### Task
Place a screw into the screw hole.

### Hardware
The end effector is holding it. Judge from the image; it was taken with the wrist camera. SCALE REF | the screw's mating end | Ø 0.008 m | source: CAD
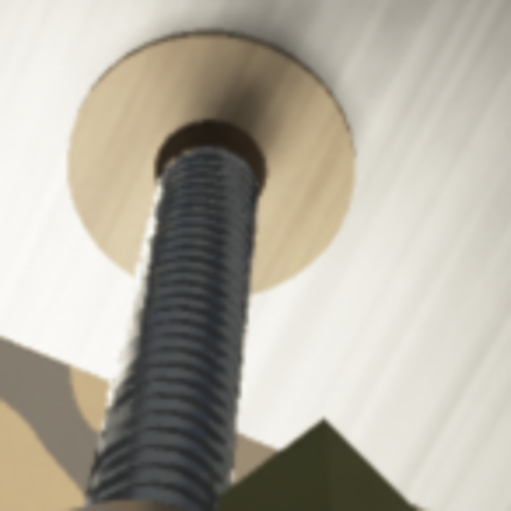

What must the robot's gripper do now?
It's lined up and straight, so guide it straight in.
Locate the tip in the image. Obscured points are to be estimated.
(209, 191)
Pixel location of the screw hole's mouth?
(210, 172)
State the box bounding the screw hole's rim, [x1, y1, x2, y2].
[153, 119, 267, 223]
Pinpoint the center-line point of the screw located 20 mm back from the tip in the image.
(186, 328)
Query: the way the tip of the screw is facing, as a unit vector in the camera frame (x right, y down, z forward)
[0.01, -0.30, 0.95]
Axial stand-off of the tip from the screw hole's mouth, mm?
3 mm
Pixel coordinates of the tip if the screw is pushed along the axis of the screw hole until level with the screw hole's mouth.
(211, 175)
